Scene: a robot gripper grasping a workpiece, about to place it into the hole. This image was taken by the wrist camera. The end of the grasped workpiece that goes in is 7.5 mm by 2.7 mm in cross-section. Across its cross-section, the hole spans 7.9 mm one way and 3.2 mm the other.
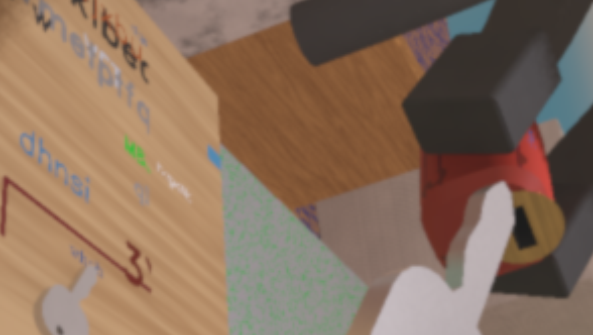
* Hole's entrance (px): [520, 228]
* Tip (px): [498, 189]
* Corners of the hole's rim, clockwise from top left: [502, 211], [522, 204], [538, 244], [518, 250]
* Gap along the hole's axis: 10 mm
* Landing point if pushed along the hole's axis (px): [494, 149]

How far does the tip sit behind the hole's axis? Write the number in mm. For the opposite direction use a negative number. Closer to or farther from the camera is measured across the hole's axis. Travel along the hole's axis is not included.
-14

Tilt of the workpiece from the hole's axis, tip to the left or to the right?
Right

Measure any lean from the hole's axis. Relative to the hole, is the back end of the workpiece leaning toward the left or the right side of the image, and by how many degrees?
Toward the left side, 18 degrees
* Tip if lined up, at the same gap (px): [526, 269]
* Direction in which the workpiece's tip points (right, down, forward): [0.27, -0.74, 0.62]
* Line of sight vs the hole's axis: 36 deg

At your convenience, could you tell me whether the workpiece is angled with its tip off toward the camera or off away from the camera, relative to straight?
Toward

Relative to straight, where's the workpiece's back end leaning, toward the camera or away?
It's leaning away from the camera.

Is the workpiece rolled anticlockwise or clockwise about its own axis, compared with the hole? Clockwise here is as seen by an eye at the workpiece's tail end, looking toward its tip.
Anticlockwise

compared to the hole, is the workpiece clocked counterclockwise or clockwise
counterclockwise

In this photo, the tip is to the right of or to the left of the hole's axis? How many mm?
Left, 3 mm

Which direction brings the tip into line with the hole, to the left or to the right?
Right
